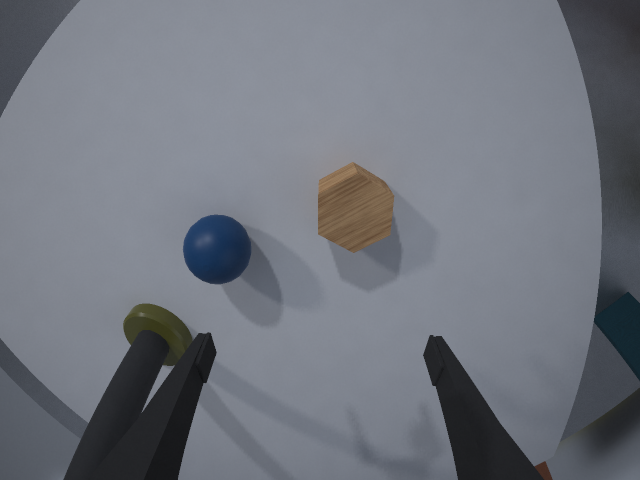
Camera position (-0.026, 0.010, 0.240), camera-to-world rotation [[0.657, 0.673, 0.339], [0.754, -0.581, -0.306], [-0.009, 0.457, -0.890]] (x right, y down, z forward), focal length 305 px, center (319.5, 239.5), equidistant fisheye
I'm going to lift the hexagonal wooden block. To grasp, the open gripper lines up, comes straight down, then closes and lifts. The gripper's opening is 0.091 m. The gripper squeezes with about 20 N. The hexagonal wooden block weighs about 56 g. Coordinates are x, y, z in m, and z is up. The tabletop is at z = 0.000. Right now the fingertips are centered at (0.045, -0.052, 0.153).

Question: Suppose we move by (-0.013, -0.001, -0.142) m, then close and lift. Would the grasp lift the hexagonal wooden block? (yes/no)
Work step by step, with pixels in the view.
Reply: Open fingertips: (254, 203) and (366, 204)
Their height above the table: 0.011 m
Way in: a finger hits the hexagonal wooden block at (372, 209).
Answer: no

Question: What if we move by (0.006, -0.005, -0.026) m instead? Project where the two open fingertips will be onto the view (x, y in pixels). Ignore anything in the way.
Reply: (231, 316) and (410, 318)

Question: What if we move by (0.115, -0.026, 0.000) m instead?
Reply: (336, 448) and (464, 435)

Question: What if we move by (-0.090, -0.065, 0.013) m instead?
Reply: (17, 292) and (150, 315)

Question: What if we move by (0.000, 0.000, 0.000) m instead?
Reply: (214, 342) and (425, 345)

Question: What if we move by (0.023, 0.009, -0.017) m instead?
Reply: (271, 336) and (452, 333)

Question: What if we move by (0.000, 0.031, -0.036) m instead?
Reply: (273, 260) and (456, 261)

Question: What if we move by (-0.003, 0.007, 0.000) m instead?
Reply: (217, 331) and (436, 333)

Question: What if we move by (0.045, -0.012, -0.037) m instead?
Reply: (279, 348) and (428, 346)
